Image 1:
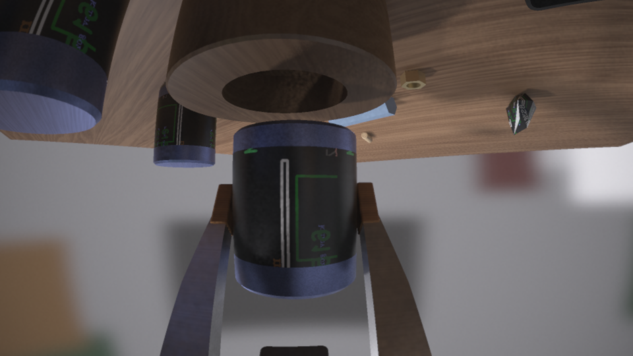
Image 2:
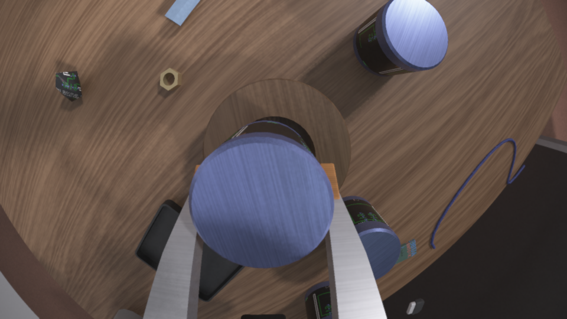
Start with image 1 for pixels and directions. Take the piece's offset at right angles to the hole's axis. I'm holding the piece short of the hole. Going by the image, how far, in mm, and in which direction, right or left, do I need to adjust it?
5.3 mm, left
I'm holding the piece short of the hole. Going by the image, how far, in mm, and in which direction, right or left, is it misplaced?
5.3 mm, right
